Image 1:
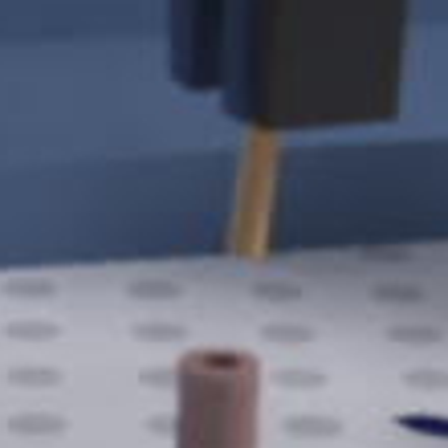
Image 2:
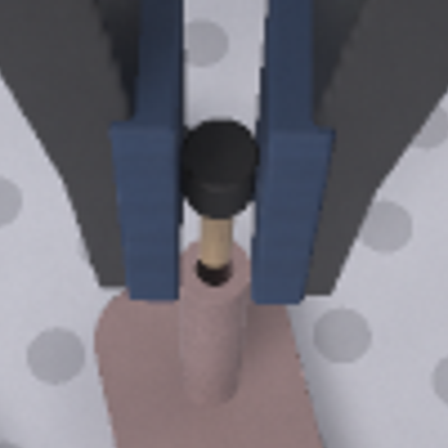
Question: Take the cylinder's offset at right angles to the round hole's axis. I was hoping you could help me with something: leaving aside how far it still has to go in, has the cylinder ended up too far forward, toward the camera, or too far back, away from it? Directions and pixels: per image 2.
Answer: forward
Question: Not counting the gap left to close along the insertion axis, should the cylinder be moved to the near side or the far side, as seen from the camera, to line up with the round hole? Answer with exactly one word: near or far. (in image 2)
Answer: far
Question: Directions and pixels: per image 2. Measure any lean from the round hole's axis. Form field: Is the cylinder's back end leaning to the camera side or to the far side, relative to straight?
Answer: The back end leans 7° to the camera side.
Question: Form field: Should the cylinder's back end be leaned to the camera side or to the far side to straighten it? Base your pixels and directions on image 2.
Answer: The back end should be leaned 7° to the far side.
